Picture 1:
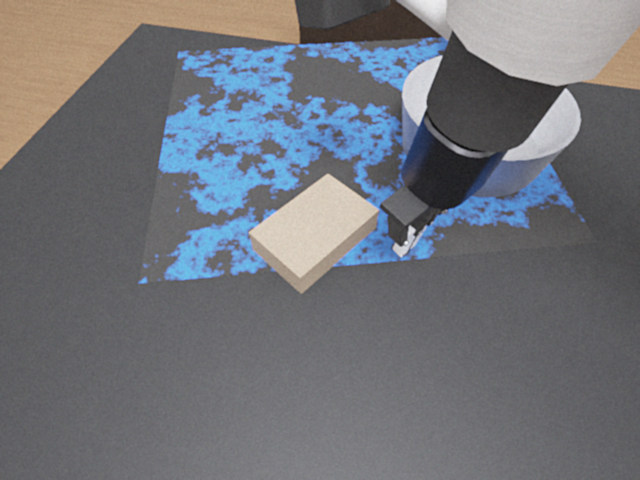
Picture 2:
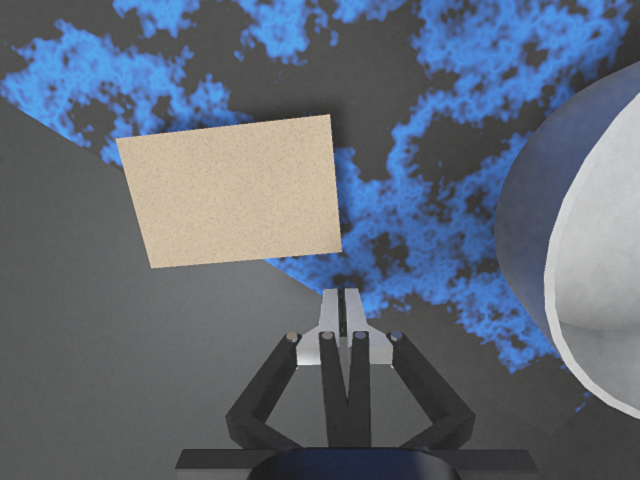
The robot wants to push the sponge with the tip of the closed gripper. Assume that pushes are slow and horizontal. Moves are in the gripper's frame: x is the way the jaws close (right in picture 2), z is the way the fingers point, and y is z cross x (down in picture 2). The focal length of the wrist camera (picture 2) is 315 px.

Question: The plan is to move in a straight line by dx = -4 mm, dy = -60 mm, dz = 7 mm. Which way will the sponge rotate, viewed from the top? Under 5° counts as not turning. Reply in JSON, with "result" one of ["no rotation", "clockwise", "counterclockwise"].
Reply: {"result": "counterclockwise"}
